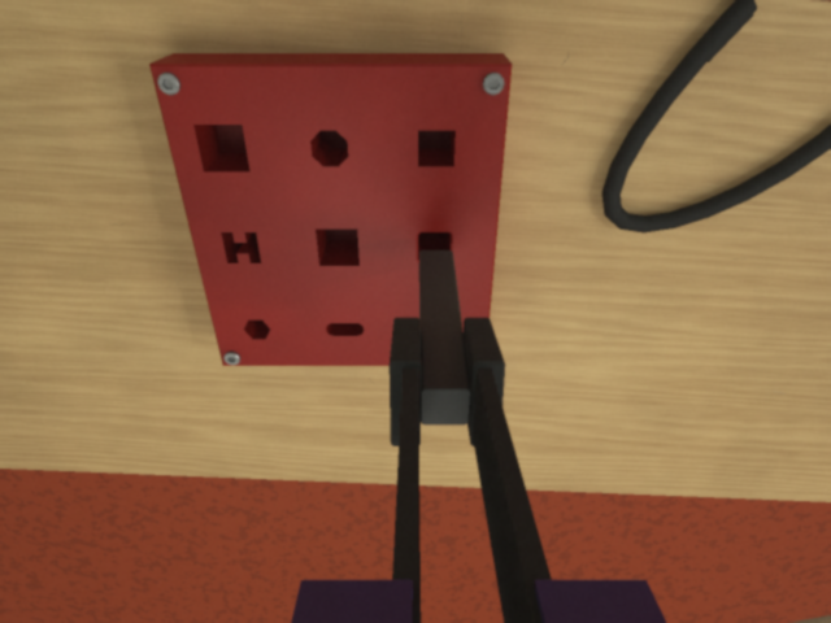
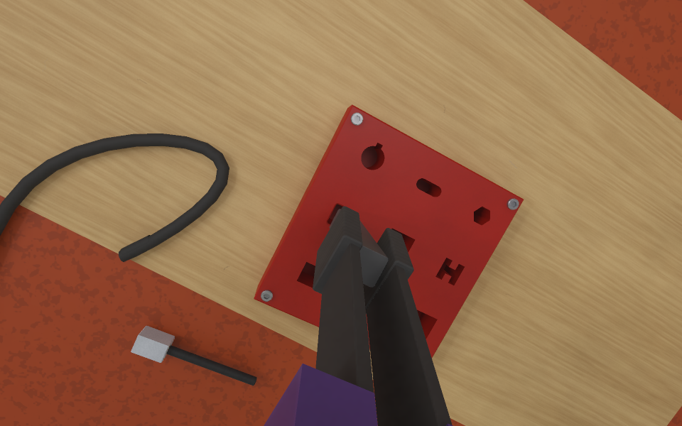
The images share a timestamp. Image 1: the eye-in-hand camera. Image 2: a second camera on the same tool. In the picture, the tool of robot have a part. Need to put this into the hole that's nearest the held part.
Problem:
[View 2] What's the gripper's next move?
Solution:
It's lined up and straight, so slide it straight in.
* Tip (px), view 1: (435,265)
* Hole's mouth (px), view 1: (434,248)
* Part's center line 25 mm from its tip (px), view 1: (438,304)
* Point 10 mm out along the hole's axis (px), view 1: (435,261)
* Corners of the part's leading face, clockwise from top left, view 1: (419,250), (453,250), (452,280), (418,280)
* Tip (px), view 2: (343,223)
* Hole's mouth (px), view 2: (341,218)
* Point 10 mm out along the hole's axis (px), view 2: (343,221)
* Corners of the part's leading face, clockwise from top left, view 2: (339,207), (359,218), (348,237), (328,228)
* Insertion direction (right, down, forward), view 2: [-0.10, -0.18, 0.98]
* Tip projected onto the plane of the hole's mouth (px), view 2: (341,218)
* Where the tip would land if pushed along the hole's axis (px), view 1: (434,248)
